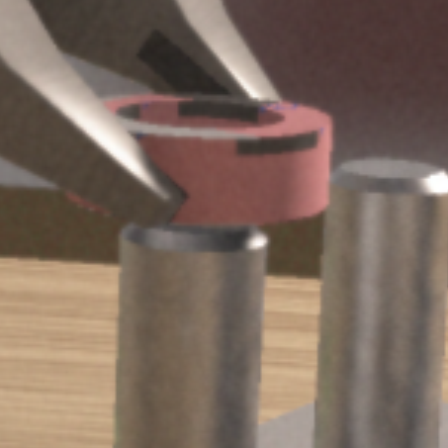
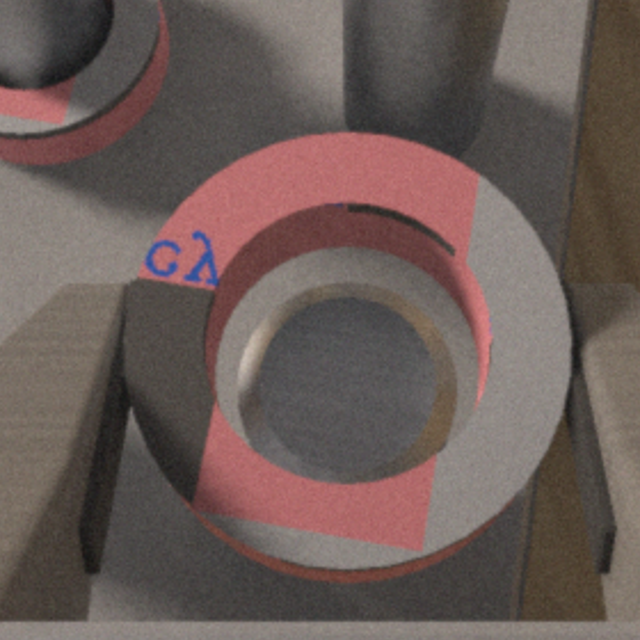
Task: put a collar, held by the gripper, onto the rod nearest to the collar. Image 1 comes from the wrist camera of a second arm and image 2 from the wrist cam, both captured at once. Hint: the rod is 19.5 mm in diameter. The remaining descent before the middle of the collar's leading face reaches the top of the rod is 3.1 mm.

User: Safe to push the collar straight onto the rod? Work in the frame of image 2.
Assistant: Yes. It's lined up and straight, so push it straight on.
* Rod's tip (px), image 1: (194, 221)
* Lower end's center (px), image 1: (196, 198)
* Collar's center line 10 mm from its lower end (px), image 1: (199, 124)
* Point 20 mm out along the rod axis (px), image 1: (200, 72)
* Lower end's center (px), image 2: (347, 372)
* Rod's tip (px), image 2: (347, 382)
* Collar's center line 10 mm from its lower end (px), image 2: (347, 342)
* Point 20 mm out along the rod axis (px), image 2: (347, 320)
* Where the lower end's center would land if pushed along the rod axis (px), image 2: (347, 380)
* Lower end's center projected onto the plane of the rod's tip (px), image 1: (195, 221)
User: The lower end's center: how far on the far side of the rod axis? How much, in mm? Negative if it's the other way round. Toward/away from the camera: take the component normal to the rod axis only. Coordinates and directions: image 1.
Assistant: -0.1
